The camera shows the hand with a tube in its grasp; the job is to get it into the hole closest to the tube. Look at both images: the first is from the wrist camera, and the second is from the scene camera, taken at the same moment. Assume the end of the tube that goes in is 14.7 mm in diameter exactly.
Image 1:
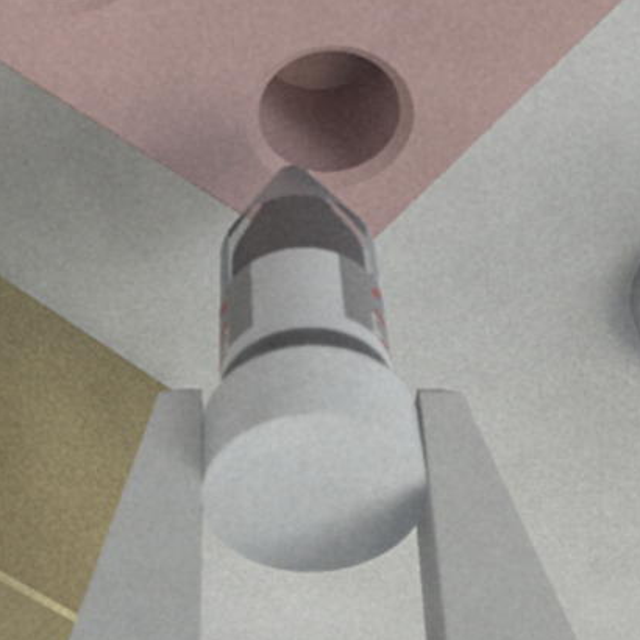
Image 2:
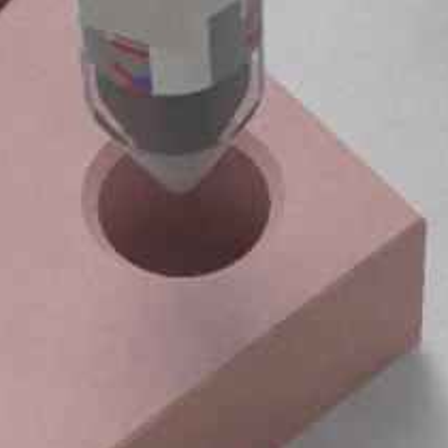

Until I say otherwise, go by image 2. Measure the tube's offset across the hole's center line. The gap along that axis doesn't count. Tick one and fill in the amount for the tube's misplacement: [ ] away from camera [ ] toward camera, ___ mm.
Toward camera, 4.5 mm
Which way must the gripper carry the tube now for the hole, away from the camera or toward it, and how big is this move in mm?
Away from the camera, 4.5 mm.
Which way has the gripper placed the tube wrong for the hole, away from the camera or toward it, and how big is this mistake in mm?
Toward the camera, 4.5 mm.
